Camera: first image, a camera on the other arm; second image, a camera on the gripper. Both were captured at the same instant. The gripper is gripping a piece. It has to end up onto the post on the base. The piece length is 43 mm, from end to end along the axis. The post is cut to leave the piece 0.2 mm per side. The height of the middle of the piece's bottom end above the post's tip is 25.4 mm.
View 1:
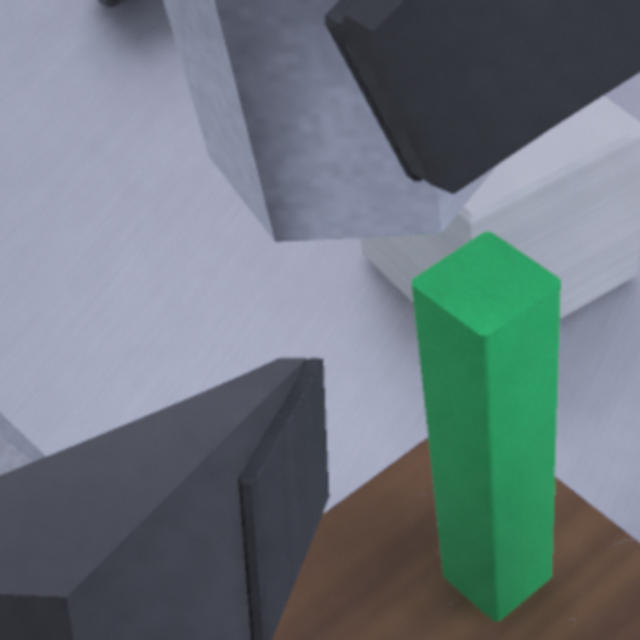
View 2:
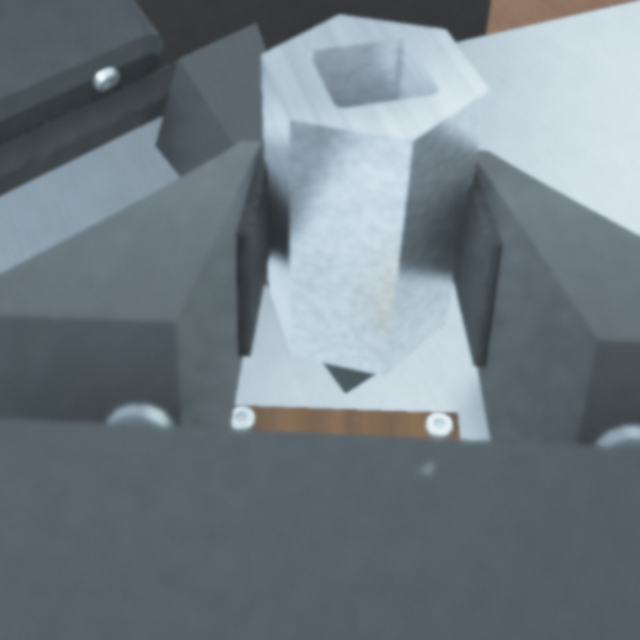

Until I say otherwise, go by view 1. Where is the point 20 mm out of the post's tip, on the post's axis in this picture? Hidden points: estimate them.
(480, 132)

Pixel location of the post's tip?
(486, 281)

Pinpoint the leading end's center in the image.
(363, 150)

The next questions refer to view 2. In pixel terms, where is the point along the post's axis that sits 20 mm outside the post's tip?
(353, 402)

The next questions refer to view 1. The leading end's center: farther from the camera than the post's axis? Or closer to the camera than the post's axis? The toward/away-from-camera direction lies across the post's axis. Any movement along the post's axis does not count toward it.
closer

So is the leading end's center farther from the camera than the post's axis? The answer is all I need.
no

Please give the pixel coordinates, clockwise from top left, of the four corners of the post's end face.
(407, 281), (487, 229), (564, 281), (484, 338)

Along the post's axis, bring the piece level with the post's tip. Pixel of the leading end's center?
(390, 346)

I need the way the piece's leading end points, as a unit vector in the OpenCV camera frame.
[0.04, 0.58, 0.81]

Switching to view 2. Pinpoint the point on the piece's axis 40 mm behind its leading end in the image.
(371, 91)

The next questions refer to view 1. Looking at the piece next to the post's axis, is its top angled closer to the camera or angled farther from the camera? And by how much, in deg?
0°

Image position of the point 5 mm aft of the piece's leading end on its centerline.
(356, 102)

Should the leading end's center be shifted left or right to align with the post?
right

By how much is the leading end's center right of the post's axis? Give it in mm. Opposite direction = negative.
-11

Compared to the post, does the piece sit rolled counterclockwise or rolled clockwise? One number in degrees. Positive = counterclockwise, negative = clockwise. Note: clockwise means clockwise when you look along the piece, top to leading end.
+18

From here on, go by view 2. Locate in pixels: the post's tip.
(350, 472)

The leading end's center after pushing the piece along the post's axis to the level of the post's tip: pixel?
(351, 401)

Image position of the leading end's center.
(356, 306)

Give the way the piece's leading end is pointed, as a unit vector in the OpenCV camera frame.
[-0.01, 0.71, 0.71]

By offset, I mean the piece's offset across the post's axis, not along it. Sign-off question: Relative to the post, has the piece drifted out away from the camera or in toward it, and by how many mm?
Out away from the camera, 14 mm

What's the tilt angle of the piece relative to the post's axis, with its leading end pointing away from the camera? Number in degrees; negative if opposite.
-1
